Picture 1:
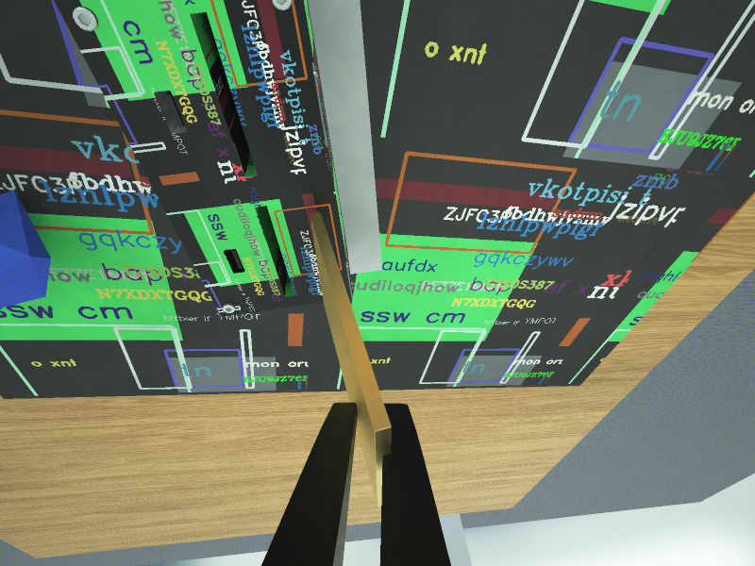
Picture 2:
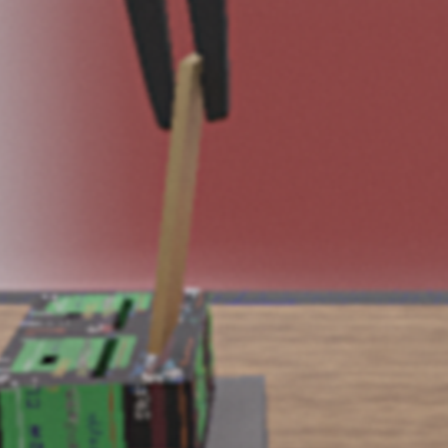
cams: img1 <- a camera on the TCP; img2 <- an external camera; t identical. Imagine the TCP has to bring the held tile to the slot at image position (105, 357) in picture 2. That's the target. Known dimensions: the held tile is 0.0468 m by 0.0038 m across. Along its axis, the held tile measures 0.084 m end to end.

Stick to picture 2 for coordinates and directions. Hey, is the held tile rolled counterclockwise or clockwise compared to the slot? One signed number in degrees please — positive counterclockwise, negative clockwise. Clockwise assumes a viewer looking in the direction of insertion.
-3
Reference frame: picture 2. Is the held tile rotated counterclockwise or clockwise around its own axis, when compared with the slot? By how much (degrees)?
Clockwise, 3 degrees
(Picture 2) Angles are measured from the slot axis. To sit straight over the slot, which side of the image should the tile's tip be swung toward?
Right
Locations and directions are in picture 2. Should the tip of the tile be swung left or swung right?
It should be swung right.
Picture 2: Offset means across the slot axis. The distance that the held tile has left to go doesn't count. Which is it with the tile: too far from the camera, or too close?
Too close to the camera, 3.1 mm.
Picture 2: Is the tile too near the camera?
Yes
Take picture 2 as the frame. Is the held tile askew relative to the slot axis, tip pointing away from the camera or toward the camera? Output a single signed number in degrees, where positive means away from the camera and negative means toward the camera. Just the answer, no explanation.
1
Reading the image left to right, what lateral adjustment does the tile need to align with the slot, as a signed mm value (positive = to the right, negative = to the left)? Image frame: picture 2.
-17.6 mm
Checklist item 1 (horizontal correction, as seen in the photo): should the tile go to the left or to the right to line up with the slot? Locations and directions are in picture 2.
Left
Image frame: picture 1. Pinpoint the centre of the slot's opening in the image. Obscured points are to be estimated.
[276, 255]
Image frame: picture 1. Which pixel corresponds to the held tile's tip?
[322, 261]
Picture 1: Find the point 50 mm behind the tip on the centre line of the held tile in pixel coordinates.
[351, 363]
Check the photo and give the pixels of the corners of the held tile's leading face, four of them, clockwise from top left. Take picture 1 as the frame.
[309, 213], [320, 211], [332, 301], [323, 303]
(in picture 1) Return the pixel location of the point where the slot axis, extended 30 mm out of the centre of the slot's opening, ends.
[271, 311]
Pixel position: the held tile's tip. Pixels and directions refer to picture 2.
[164, 337]
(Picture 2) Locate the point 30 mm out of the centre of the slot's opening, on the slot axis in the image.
[100, 258]
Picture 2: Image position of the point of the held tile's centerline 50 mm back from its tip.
[182, 171]
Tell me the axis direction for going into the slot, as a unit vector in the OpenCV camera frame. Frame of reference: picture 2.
[0.04, 0.99, 0.13]
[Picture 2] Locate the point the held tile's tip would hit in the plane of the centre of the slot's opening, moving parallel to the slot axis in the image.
[165, 356]
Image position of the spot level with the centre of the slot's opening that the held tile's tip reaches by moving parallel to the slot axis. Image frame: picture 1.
[321, 252]
